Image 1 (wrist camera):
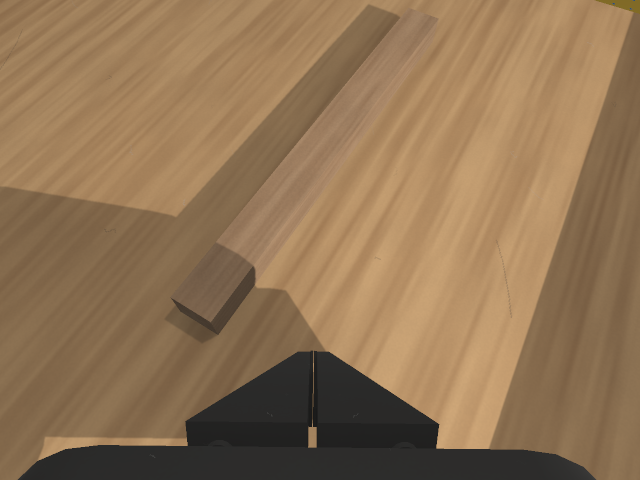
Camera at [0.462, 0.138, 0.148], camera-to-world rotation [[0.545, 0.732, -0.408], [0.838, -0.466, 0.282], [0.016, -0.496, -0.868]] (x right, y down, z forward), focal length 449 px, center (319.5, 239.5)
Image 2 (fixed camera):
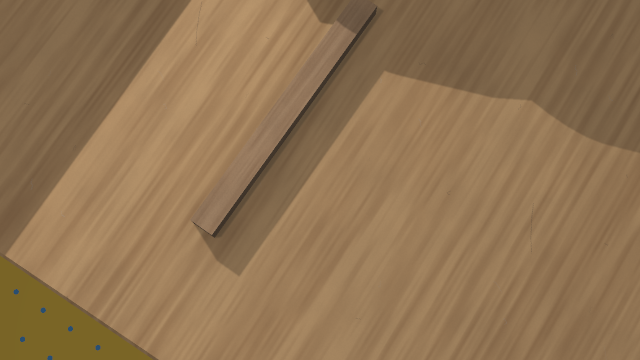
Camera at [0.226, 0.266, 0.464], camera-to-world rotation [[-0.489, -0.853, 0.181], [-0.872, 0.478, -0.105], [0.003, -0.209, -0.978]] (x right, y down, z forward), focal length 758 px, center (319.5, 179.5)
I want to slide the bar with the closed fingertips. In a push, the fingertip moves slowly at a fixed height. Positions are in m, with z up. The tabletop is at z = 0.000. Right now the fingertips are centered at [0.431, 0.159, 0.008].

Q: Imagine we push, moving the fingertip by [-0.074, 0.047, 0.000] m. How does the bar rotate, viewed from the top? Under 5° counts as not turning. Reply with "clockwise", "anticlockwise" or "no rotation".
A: clockwise
